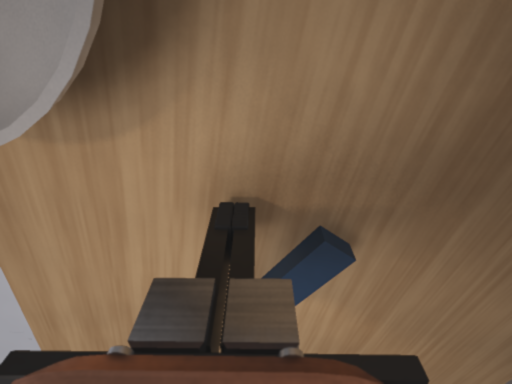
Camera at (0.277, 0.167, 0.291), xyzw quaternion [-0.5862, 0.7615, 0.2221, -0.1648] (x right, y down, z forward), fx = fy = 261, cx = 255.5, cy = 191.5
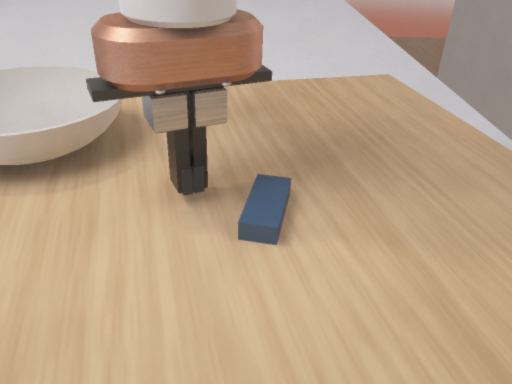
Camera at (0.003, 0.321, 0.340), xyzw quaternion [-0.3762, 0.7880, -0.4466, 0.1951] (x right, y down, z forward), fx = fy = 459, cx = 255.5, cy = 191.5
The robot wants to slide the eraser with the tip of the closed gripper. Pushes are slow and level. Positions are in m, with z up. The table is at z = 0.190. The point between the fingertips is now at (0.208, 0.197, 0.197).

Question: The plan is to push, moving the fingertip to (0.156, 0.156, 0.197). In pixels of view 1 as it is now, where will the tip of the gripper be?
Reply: (336, 278)

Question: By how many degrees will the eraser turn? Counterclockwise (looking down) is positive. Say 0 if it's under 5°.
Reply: -59
